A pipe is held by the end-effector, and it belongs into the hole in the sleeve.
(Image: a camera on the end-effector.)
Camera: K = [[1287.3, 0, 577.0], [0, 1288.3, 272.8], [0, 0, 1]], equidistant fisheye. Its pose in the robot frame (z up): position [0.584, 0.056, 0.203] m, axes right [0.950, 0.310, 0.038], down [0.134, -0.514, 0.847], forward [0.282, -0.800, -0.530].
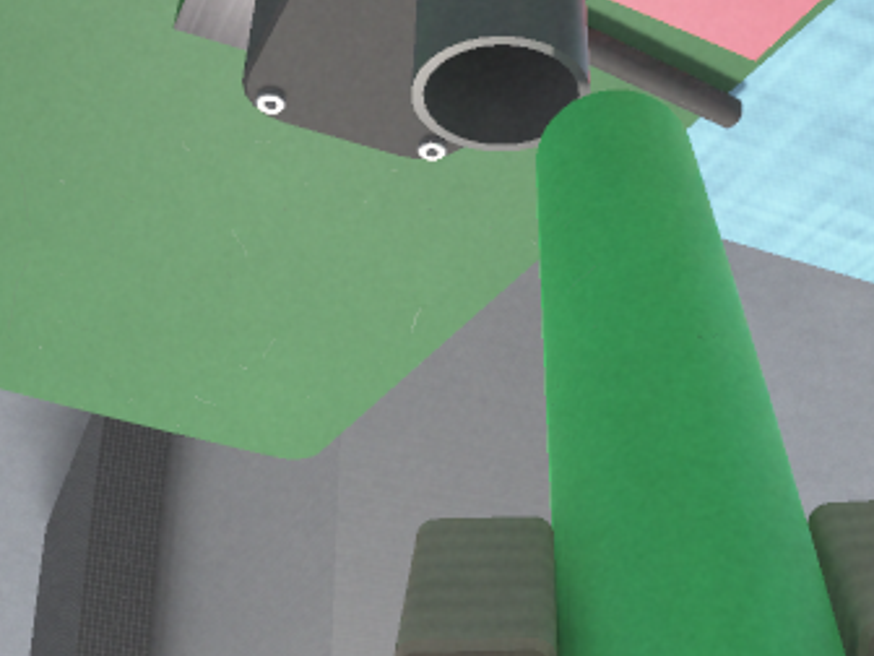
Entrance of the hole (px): (501, 97)
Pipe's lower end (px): (614, 163)
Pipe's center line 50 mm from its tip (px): (663, 445)
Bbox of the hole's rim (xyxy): [423, 44, 578, 144]
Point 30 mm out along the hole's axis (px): (502, 337)
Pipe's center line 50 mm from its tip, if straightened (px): (644, 621)
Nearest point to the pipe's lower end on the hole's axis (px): (501, 157)
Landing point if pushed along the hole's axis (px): (610, 103)
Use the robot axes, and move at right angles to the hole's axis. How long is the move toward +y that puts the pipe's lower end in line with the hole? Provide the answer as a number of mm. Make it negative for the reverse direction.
-2.1
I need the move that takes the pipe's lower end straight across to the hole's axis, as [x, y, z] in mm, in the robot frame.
[-12.0, -2.1, 0.0]
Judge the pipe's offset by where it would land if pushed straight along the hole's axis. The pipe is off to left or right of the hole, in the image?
Right
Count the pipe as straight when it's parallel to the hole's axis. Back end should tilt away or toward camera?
away
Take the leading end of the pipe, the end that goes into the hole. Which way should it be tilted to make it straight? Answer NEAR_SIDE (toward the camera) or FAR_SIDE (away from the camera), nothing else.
NEAR_SIDE
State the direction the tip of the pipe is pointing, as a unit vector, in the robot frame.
[0.14, -0.46, -0.88]
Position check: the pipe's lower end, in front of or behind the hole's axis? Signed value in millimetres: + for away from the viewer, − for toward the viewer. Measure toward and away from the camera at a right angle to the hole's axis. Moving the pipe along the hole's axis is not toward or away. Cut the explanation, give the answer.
1.8
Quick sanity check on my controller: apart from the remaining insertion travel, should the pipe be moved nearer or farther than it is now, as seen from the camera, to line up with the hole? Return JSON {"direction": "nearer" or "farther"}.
{"direction": "nearer"}
